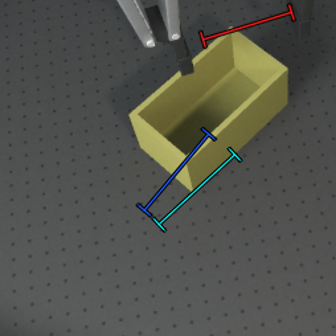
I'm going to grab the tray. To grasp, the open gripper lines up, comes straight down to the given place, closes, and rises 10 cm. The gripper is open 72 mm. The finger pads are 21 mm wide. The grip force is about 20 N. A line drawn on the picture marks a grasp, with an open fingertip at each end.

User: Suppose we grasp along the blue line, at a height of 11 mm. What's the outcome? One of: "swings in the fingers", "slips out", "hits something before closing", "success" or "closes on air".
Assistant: success
